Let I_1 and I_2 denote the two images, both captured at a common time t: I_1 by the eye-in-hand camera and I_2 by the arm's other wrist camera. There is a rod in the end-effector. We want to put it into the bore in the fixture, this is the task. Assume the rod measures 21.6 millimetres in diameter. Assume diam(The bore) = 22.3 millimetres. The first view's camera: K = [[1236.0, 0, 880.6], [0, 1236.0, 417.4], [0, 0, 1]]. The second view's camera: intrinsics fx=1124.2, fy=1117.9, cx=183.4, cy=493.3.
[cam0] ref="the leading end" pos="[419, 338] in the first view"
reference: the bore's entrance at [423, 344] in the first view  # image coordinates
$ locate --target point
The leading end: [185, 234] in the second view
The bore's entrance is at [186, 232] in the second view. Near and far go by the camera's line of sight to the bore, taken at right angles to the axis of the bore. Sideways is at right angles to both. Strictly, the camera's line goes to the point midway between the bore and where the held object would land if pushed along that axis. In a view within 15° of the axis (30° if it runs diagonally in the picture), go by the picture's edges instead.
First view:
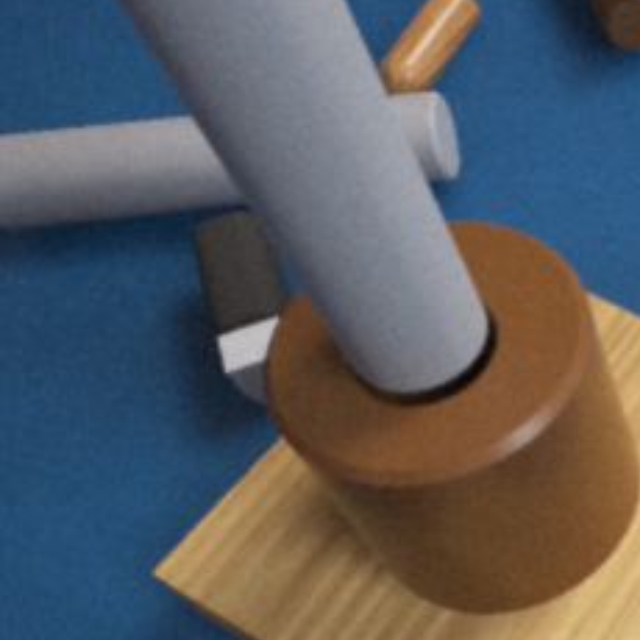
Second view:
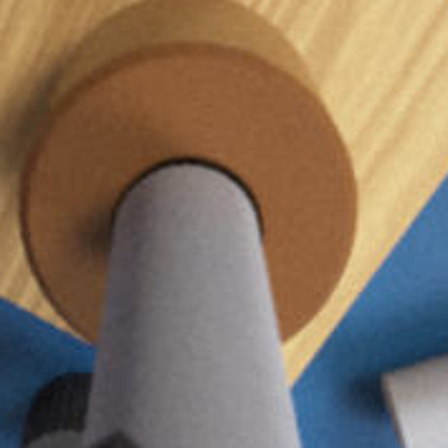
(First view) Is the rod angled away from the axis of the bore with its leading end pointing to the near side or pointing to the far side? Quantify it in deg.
0 degrees

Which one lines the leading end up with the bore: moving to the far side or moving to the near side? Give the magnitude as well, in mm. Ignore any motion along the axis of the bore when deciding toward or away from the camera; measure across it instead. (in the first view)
Near side, 0.2 mm
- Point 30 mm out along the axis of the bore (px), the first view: [355, 219]
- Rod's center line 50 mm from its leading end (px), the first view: [291, 103]
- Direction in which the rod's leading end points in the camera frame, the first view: [0.00, 0.53, 0.85]
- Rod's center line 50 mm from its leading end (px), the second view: [189, 378]
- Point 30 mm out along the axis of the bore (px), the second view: [189, 307]
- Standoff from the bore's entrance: 1.5 mm
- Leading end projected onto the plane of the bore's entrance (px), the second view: [185, 231]
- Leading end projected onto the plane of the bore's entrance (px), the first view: [422, 343]

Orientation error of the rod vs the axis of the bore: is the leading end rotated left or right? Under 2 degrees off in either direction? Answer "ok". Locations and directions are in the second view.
ok
